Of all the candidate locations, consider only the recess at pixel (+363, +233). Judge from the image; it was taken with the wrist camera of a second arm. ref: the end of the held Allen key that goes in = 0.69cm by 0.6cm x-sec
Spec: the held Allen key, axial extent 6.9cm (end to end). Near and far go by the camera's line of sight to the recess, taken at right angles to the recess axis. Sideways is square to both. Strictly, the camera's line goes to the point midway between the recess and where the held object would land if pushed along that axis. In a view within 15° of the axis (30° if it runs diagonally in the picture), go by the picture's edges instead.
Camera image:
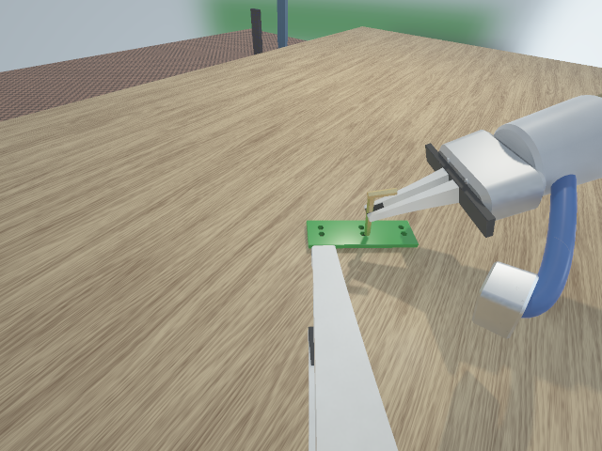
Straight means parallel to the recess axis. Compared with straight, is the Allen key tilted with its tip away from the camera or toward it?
It's tilted with its tip away from the camera.
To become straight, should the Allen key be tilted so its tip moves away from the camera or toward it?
It should be tilted so its tip moves toward the camera.
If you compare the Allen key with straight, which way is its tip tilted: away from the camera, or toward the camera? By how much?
Away from the camera, 11 degrees
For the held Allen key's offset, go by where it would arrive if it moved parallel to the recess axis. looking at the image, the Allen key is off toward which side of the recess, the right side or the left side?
the right side
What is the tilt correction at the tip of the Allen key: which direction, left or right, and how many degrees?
Left, 7°
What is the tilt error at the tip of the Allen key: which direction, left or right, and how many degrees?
Right, 7°
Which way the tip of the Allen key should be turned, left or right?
It should be turned to the left.
